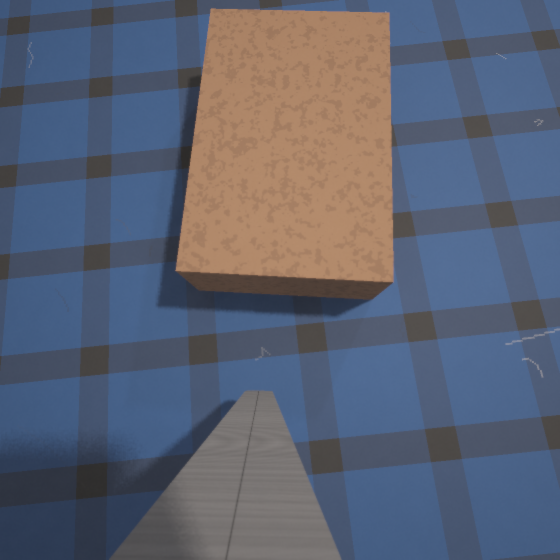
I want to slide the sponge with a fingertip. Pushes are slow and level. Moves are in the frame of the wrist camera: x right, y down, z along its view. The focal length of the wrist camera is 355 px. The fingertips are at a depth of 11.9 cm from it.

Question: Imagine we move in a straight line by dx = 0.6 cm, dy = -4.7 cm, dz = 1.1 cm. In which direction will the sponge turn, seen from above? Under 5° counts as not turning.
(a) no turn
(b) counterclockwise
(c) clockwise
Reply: a
